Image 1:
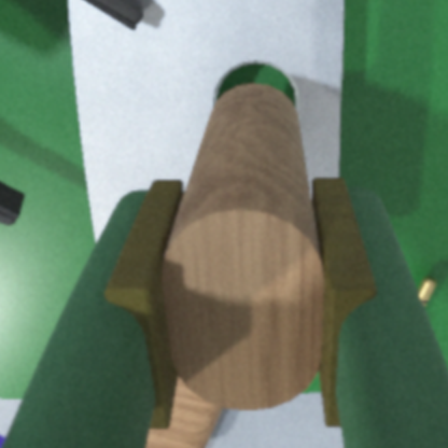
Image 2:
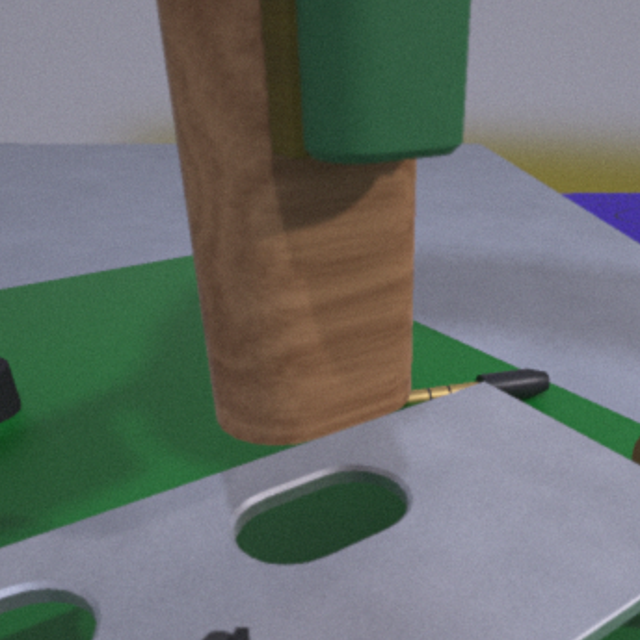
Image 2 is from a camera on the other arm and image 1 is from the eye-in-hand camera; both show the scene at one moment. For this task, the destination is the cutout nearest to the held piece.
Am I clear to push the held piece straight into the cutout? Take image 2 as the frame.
Yes. It's lined up and straight, so slide it straight in.
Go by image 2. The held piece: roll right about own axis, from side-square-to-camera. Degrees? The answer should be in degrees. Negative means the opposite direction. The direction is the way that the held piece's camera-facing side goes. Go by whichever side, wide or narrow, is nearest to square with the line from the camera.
+29
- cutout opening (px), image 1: (256, 124)
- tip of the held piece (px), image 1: (254, 153)
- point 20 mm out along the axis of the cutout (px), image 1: (255, 146)
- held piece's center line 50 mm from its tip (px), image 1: (248, 242)
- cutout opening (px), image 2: (323, 509)
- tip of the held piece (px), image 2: (317, 400)
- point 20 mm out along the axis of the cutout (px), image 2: (319, 427)
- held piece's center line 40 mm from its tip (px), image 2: (305, 179)
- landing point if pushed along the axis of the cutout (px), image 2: (323, 509)
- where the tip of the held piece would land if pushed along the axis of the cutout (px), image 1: (256, 124)
